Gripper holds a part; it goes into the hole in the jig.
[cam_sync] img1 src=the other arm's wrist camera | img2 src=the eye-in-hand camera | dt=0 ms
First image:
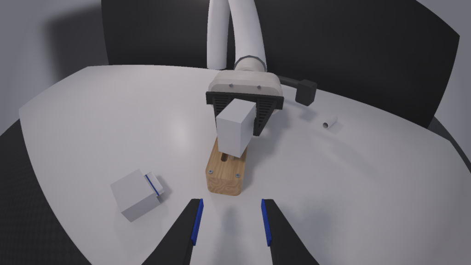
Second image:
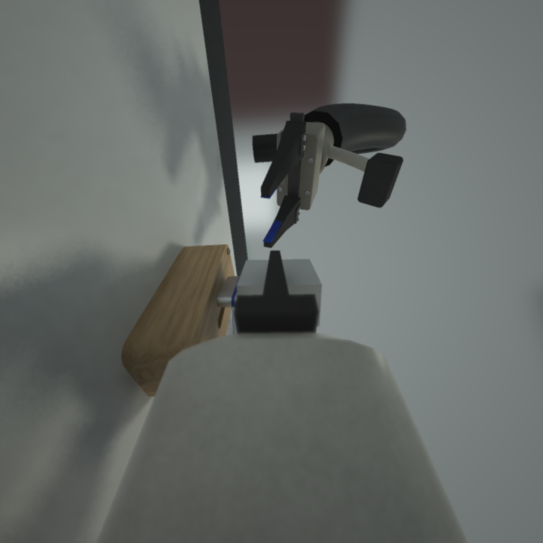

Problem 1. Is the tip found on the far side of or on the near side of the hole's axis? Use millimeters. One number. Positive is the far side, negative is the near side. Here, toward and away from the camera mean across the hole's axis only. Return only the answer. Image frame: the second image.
-7.9

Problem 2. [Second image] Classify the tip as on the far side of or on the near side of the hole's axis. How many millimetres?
7.9 mm to the near side

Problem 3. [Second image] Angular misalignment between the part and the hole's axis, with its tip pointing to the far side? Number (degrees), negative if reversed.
-2

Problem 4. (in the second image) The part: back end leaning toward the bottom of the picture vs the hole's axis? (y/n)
Yes

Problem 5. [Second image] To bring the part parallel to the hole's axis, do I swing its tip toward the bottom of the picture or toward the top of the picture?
Down

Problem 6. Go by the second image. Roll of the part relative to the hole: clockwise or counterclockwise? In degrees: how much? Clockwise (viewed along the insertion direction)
16° clockwise

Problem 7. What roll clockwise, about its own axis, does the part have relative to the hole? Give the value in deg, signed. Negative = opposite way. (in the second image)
16

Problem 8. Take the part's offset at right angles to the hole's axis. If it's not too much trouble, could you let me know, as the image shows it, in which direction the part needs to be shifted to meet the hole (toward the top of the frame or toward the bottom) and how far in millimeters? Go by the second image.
Toward the bottom of the frame, 8.0 mm

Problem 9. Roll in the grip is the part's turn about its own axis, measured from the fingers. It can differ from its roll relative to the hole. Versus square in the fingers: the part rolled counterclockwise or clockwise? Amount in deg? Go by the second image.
16° clockwise
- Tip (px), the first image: x=236, y=150
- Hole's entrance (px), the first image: x=226, y=150
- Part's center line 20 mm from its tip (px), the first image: x=237, y=135
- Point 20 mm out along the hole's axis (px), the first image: x=226, y=135
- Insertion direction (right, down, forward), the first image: [-0.04, 0.79, 0.61]
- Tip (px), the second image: x=223, y=290
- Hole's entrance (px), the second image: x=223, y=304
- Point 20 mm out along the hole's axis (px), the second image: x=258, y=303
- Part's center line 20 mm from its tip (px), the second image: x=260, y=289
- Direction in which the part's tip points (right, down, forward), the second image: [-1.00, 0.02, 0.02]
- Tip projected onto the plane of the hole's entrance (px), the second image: x=219, y=290
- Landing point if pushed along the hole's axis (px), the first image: x=236, y=151

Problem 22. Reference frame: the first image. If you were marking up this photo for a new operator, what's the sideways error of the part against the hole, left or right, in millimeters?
Right, 11.2 mm

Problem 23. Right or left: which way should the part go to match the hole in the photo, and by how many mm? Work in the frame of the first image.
Left, 11.2 mm

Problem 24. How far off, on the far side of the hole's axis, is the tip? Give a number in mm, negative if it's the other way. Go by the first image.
-1.1

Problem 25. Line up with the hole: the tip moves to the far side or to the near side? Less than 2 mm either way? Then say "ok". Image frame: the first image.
ok

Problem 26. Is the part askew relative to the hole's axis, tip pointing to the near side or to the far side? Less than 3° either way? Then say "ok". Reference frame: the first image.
ok
